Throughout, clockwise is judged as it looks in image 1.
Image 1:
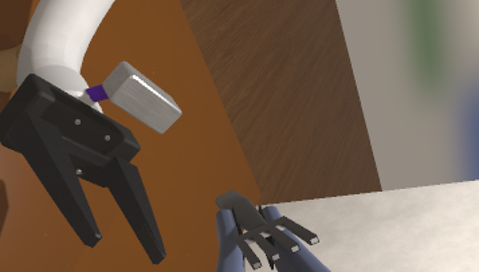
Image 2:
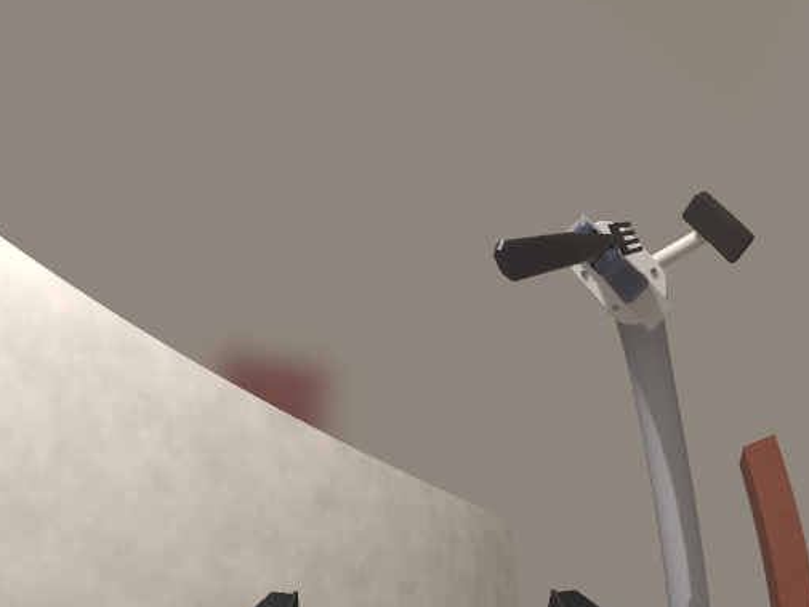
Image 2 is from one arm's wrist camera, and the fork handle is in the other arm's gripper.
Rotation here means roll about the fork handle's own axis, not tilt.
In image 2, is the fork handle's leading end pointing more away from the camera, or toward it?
Toward

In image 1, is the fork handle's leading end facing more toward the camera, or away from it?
Away

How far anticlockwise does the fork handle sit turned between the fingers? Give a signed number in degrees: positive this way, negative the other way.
19
